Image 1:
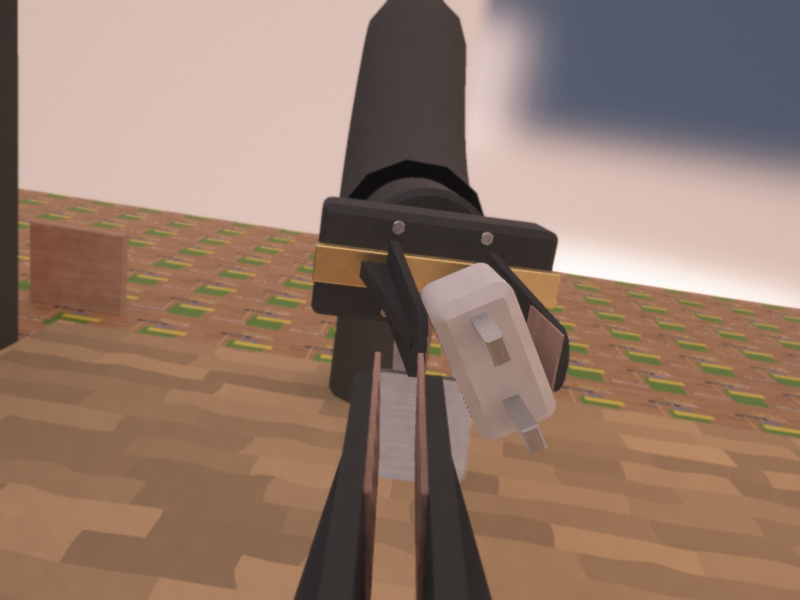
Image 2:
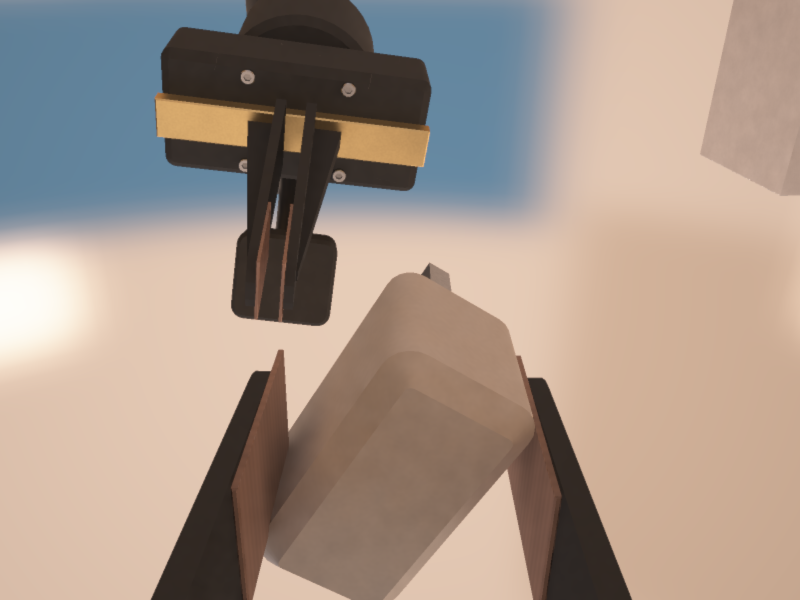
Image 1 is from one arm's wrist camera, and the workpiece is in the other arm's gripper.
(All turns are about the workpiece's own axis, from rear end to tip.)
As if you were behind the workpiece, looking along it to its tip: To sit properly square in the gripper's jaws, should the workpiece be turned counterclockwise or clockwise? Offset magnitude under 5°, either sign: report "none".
Counterclockwise
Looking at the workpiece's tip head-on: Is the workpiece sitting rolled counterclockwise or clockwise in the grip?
Counterclockwise
